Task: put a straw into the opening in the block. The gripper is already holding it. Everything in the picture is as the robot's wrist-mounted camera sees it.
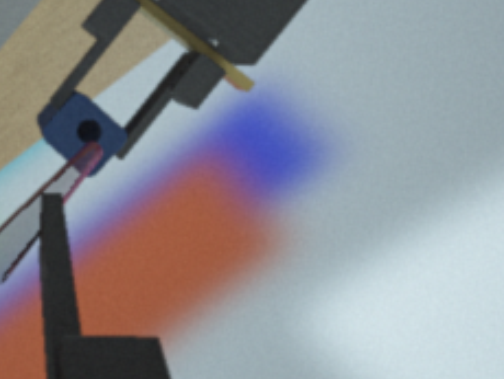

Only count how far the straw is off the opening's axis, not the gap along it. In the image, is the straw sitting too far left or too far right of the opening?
Left
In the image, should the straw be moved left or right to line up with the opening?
Right
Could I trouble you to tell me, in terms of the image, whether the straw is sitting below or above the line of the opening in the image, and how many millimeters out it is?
Below, 4.0 mm
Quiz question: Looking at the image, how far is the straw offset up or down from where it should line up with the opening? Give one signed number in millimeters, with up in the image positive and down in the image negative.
-4.0 mm
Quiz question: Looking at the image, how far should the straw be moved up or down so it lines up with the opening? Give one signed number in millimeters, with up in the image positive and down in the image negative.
+4.0 mm
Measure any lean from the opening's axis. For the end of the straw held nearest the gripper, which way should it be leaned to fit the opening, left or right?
right
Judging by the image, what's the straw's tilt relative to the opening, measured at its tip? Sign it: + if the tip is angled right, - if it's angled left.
19°
